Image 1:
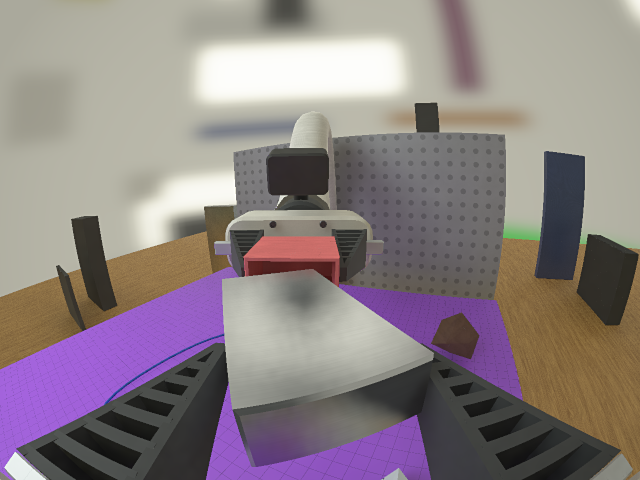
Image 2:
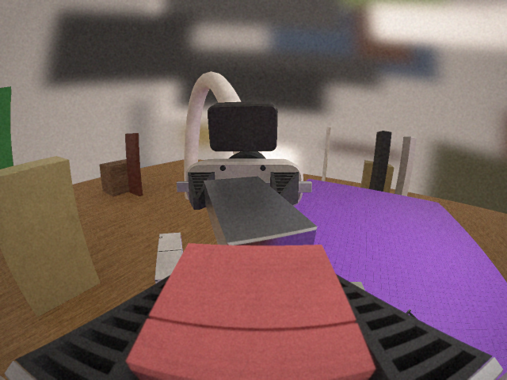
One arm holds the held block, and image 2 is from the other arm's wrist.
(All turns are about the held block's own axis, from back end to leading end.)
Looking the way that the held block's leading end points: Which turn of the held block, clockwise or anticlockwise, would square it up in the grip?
Clockwise
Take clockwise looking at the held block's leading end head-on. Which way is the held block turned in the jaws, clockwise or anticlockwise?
Clockwise
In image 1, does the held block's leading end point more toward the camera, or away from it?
Away
